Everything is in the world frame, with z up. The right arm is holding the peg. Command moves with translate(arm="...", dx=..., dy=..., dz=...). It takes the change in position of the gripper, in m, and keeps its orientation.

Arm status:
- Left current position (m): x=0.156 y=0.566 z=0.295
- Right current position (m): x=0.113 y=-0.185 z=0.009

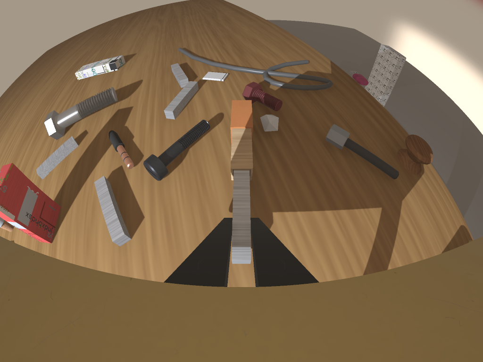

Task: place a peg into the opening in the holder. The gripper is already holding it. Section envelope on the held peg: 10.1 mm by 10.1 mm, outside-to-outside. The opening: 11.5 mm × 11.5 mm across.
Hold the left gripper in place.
translate(arm="left", dx=0.000, dy=0.000, dz=0.000)
